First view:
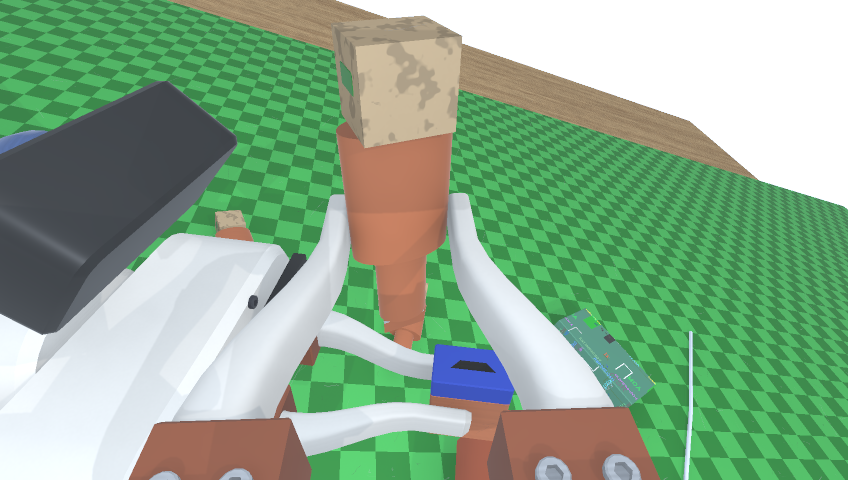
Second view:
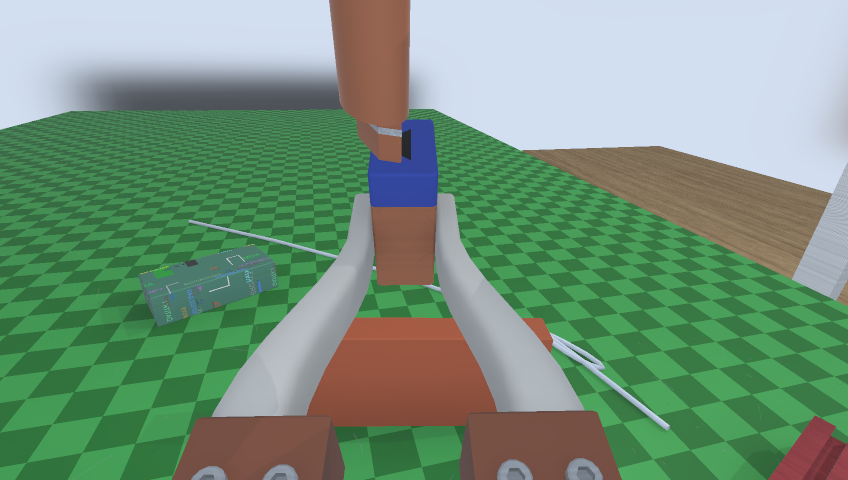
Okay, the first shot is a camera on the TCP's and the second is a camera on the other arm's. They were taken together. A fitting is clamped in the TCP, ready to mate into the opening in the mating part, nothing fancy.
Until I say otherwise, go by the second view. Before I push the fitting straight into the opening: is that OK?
Not yet. Turn the fitting 29° clockwise, as seen from its rear end. Shift the fitting 5.1 mm right and 22.3 mm farther from the camera. Then slide it straight in.
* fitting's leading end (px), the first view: (403, 323)
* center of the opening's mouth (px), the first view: (473, 365)
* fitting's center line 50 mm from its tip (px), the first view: (398, 180)
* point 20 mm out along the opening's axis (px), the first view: (481, 323)
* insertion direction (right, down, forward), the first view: [-0.04, 0.77, 0.63]
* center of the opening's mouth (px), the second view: (403, 143)
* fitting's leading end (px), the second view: (375, 146)
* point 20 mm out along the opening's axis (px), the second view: (401, 45)
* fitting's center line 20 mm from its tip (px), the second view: (368, 2)
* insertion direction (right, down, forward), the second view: [-0.01, 0.74, 0.67]
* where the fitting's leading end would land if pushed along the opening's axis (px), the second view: (379, 206)
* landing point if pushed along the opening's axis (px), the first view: (402, 347)
